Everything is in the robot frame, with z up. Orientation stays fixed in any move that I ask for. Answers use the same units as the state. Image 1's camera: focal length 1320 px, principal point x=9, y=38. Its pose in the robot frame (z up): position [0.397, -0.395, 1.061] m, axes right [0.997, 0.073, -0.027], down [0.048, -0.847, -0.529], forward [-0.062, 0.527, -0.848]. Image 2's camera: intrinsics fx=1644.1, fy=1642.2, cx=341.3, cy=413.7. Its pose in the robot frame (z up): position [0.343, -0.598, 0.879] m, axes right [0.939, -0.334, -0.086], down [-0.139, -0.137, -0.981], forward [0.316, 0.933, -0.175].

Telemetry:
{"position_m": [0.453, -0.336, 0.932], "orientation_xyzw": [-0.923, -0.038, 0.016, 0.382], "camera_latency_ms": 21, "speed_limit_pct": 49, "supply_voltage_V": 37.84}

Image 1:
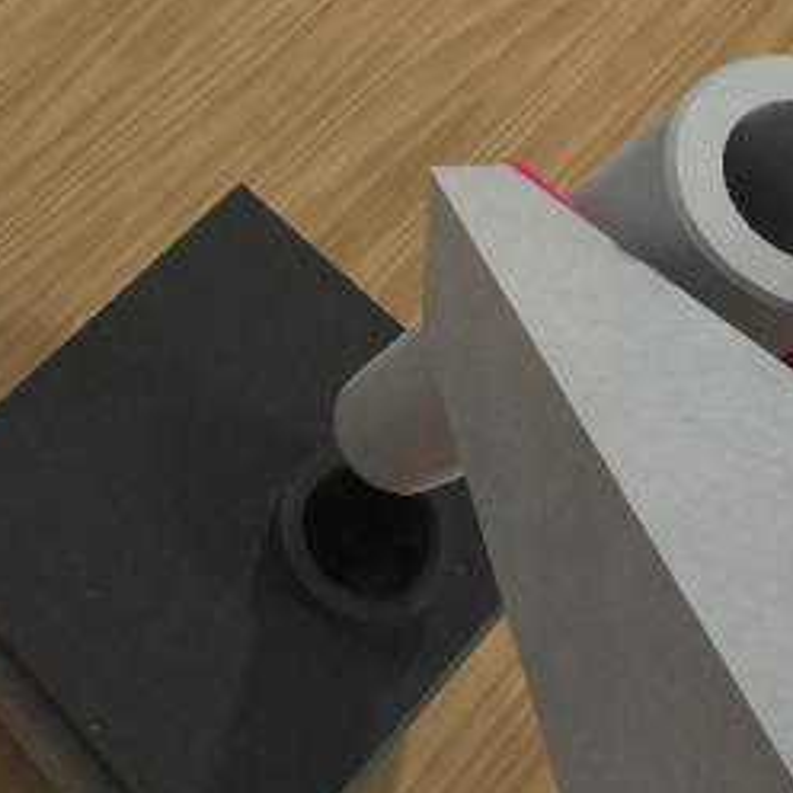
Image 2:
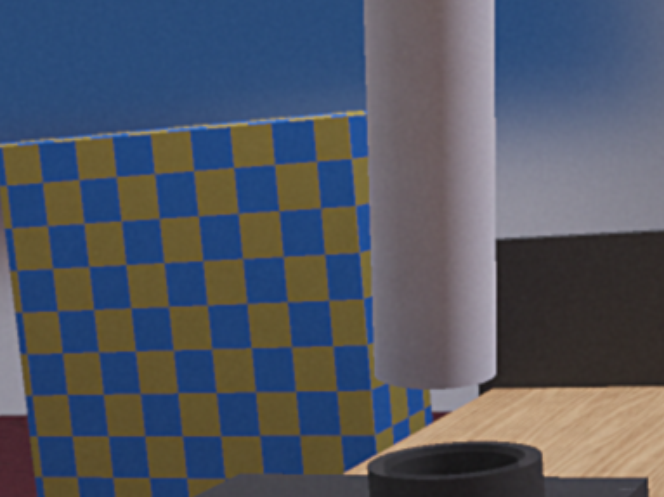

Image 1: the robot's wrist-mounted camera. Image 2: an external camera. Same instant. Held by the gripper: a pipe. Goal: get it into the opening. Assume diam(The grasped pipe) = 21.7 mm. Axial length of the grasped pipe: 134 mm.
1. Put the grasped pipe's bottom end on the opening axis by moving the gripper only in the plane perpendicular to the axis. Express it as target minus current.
[-0.003, -0.014, 0.000]
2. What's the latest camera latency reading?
21 ms
